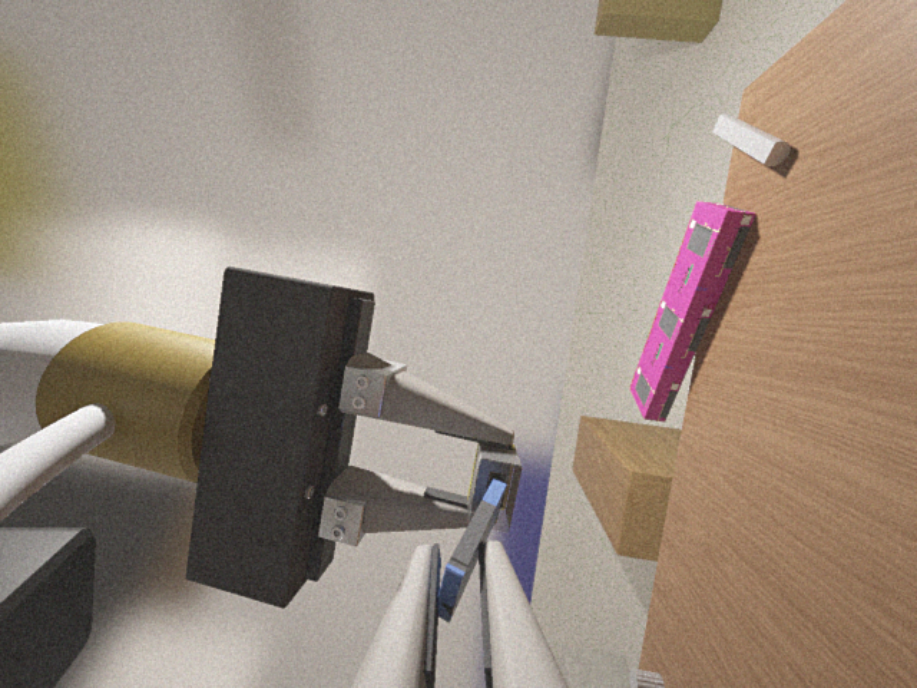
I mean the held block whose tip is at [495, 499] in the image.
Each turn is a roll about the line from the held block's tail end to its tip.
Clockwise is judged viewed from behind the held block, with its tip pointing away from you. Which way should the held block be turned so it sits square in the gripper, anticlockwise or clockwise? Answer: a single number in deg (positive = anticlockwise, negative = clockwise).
19
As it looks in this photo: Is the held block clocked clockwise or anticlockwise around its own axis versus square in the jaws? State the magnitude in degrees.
clockwise, 19 degrees
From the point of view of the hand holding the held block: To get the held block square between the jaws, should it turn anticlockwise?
yes
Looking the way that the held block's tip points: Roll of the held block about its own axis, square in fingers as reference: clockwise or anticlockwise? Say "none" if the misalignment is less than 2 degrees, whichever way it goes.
clockwise
